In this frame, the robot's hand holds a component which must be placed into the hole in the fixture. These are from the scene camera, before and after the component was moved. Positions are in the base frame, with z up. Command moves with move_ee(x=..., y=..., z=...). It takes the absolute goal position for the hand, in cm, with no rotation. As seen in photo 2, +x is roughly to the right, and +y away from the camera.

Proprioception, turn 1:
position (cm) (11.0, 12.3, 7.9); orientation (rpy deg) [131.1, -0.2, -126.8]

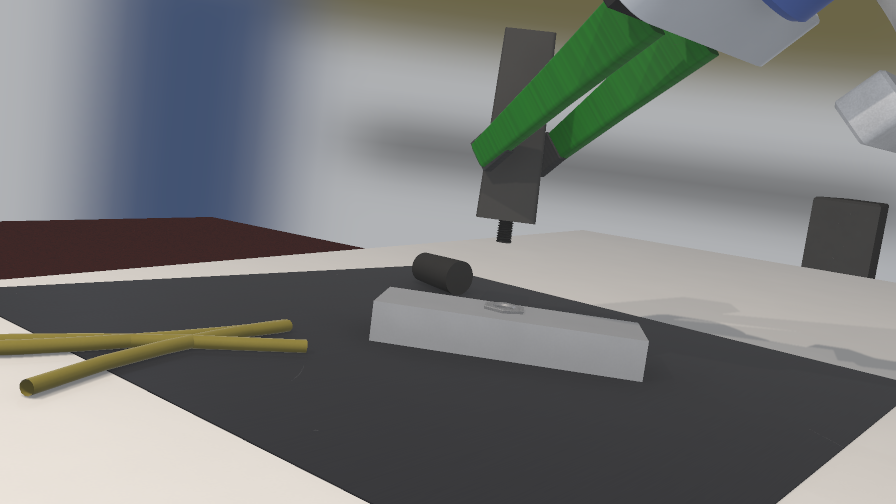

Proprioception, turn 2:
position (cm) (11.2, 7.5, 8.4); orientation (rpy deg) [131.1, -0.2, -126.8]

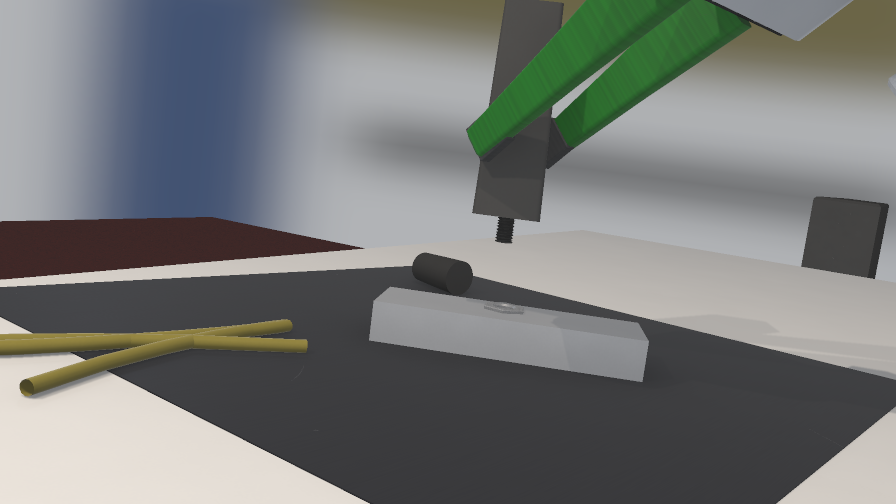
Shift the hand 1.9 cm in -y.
move_ee(x=11.2, y=5.6, z=8.4)
